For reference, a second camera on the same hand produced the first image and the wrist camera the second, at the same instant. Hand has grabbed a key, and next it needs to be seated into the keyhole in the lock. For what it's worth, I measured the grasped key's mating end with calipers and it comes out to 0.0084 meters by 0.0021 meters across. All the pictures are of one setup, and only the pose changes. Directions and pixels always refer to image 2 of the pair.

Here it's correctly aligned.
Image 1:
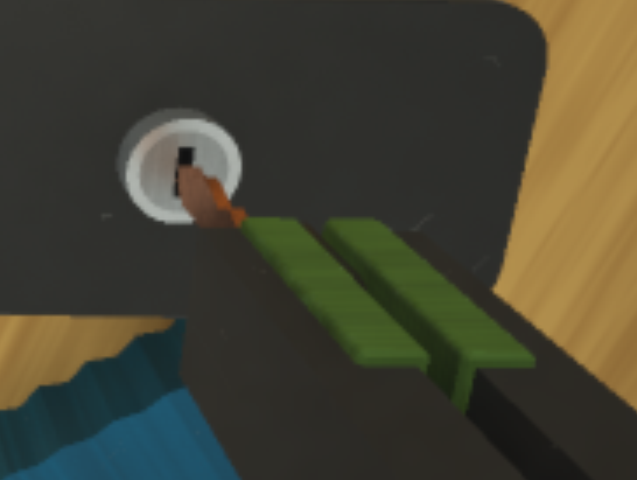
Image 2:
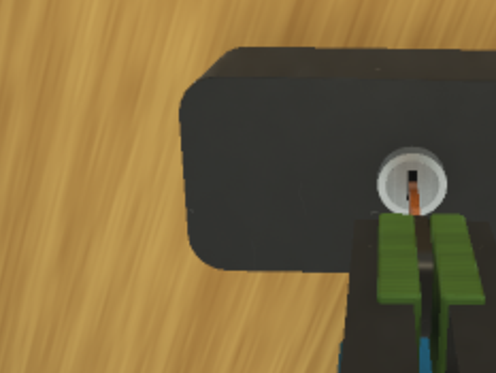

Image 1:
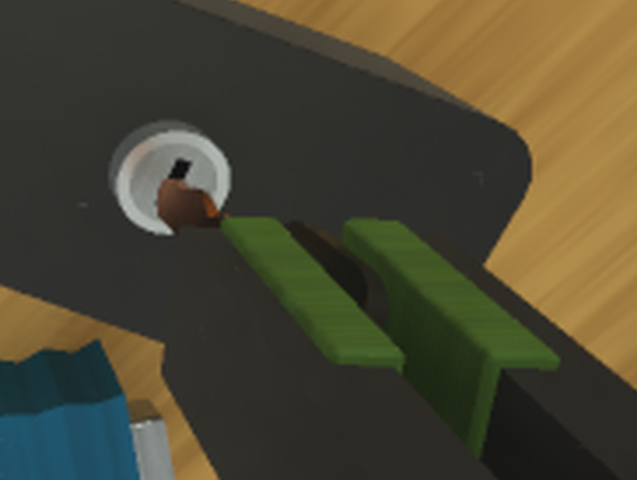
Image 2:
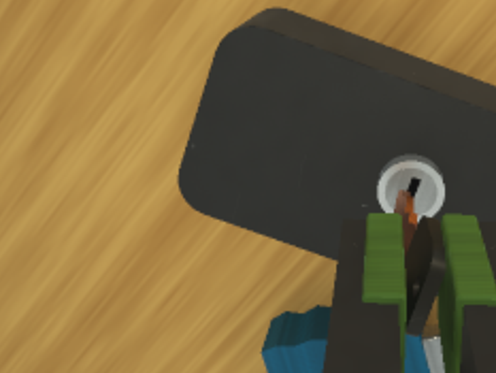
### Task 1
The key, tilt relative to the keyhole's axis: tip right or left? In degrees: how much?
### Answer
Left, 5°
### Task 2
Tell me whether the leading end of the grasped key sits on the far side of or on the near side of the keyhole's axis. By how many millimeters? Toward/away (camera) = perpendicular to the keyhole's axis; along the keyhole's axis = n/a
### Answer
Near side, 1.1 mm
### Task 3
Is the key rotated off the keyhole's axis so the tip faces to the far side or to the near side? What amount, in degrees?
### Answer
Far side, 2°
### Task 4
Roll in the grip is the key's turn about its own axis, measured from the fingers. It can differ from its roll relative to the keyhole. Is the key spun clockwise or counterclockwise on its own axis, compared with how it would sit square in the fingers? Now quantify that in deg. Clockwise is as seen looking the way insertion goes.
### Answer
Clockwise, 18°

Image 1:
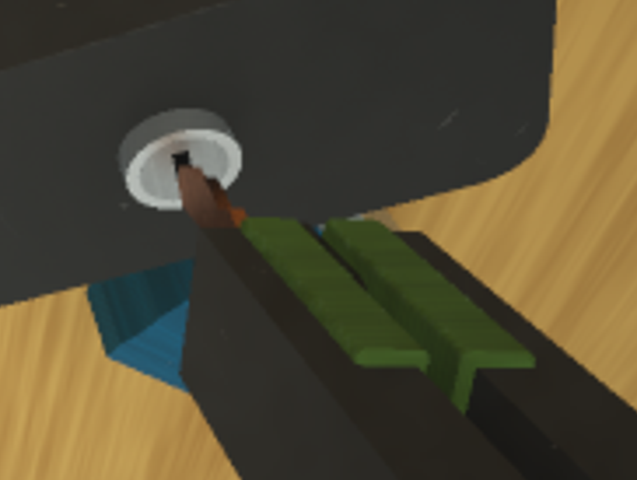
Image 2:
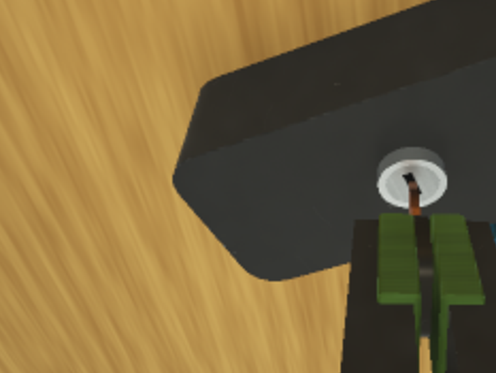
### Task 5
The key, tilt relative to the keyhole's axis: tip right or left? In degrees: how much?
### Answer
0°
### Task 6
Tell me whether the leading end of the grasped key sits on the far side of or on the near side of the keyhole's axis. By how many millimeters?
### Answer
0.0 mm
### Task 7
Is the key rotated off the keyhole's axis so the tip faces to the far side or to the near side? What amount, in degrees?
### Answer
Far side, 21°
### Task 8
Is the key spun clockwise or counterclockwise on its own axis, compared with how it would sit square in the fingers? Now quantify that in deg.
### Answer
0°

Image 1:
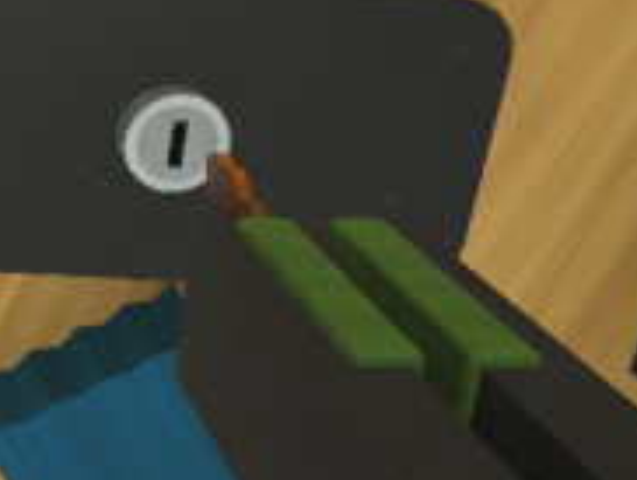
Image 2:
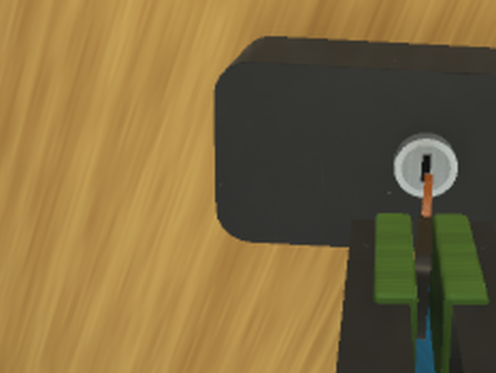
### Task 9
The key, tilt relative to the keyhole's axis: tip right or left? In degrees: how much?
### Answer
Right, 6°
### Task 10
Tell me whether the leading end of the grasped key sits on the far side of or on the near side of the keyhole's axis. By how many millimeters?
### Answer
Near side, 4.4 mm
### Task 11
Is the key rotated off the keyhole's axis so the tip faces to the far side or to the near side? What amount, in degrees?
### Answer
Near side, 3°
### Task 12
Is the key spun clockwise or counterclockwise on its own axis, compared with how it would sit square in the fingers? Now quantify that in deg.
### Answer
Clockwise, 1°
